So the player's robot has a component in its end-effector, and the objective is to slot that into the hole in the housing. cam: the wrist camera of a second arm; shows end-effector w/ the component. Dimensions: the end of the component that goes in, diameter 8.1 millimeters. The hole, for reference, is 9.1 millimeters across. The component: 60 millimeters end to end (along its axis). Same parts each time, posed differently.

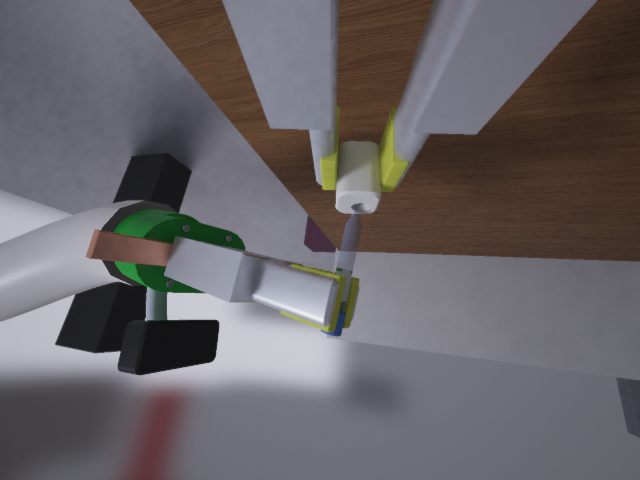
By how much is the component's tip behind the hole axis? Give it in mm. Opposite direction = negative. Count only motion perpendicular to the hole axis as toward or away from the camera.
3.6

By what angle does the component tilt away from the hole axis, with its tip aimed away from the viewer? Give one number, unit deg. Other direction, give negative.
-11

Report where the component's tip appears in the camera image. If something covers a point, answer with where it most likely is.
(357, 211)

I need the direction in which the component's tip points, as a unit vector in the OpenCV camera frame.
[0.22, -0.97, 0.12]

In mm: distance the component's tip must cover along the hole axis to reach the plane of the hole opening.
0.4 mm

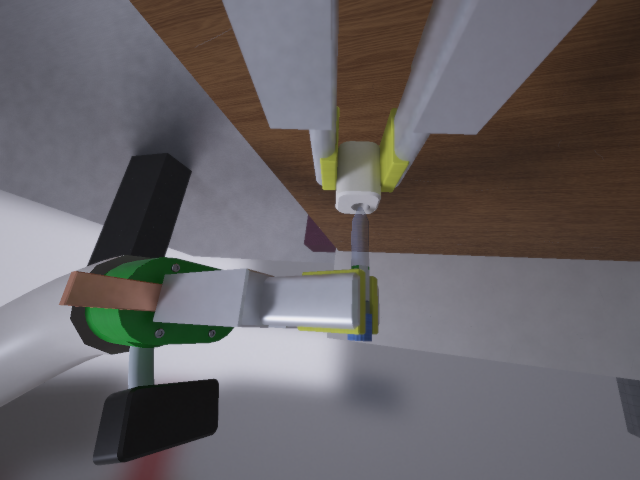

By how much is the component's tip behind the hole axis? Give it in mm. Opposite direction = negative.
0.0

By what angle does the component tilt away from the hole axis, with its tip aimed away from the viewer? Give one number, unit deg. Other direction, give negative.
0

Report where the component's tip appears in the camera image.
(360, 207)

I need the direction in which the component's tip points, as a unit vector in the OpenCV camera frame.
[0.05, -0.94, 0.34]

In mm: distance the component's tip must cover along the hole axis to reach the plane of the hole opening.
0.2 mm

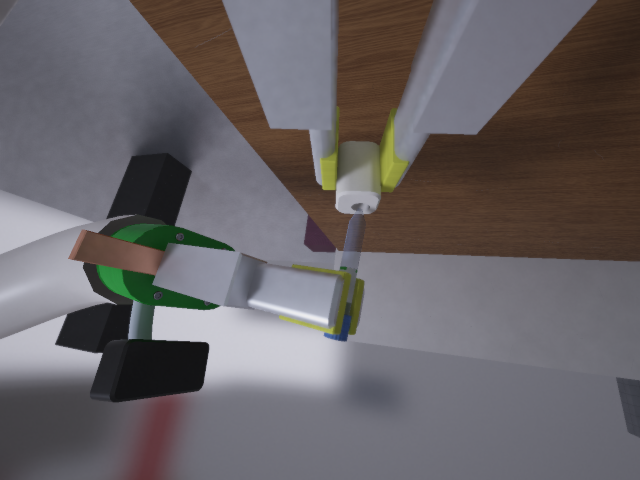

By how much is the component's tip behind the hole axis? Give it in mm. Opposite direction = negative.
-0.3

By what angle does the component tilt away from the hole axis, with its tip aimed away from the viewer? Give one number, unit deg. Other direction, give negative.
-4

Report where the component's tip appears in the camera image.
(360, 209)

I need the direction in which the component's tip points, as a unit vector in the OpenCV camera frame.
[0.21, -0.94, 0.25]

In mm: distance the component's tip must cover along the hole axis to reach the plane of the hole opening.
1.1 mm

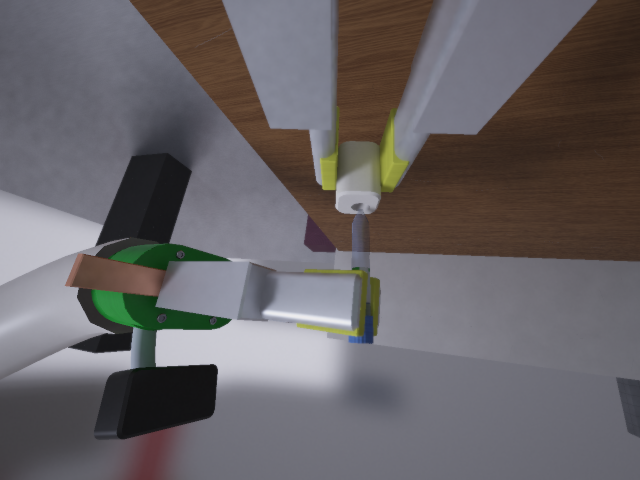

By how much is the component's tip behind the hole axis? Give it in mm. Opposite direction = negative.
0.5

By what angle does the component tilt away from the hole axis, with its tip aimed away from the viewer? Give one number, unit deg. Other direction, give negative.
1

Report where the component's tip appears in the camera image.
(360, 209)

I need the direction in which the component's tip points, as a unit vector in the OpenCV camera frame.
[0.04, -0.93, 0.36]

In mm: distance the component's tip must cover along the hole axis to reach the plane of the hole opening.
1.0 mm

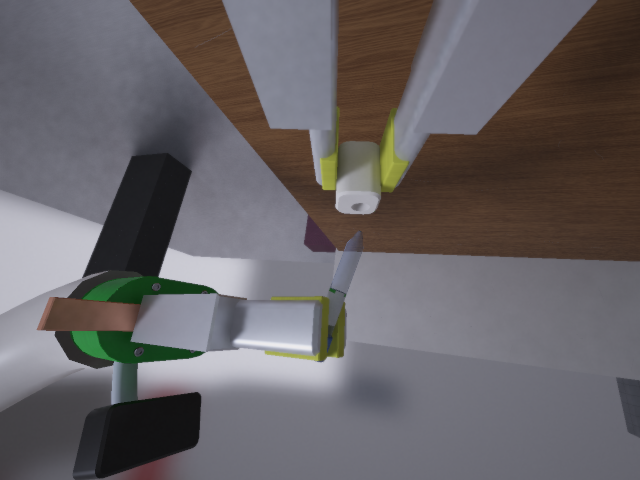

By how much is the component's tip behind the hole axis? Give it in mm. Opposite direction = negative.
0.3

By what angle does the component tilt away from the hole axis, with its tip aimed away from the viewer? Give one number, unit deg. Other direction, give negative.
-9

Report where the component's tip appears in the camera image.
(360, 231)

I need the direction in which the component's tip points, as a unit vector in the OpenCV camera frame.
[0.36, -0.92, 0.13]

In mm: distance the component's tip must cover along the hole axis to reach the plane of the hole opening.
12.4 mm

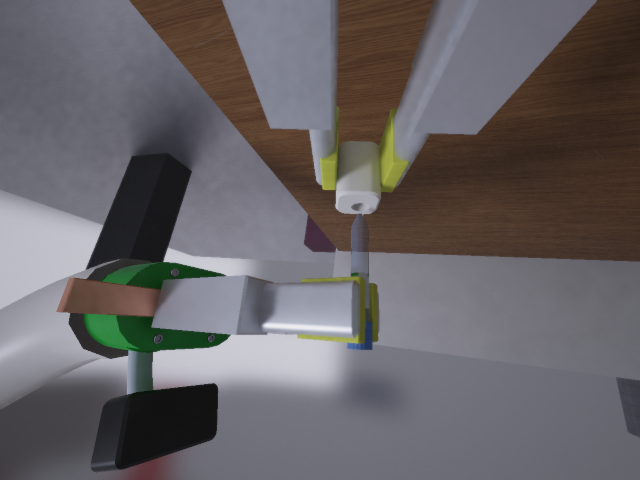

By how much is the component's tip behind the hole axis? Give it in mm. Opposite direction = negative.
0.1

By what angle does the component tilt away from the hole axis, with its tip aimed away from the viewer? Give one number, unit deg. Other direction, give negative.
0

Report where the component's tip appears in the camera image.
(359, 213)

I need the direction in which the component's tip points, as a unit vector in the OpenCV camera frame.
[0.04, -0.94, 0.34]

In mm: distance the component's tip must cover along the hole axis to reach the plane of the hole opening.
3.3 mm

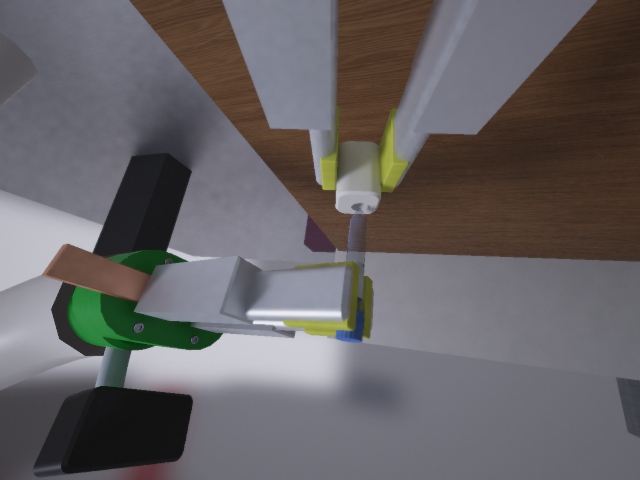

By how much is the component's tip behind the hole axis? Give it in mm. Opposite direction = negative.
0.1

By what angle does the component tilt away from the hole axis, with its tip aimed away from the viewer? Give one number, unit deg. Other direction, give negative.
10

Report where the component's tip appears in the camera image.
(359, 209)

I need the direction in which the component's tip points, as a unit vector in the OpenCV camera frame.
[0.13, -0.86, 0.49]

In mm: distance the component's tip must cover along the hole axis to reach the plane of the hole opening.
0.9 mm

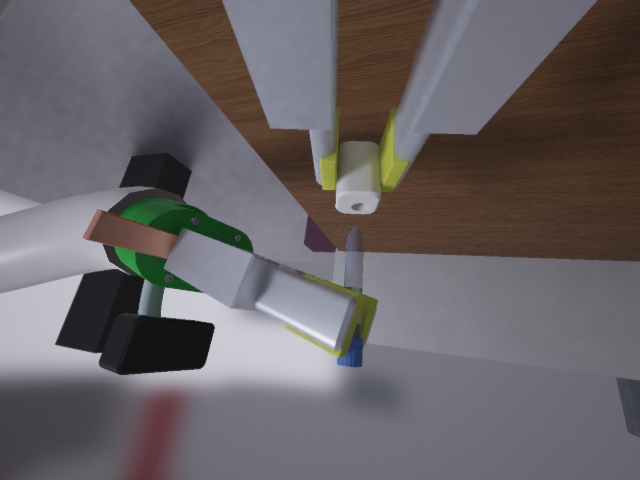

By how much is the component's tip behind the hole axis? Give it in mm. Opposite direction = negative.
0.7

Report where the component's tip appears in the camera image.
(355, 226)

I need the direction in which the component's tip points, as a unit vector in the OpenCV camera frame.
[0.08, -0.94, 0.33]

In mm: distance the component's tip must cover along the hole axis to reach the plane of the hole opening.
9.5 mm
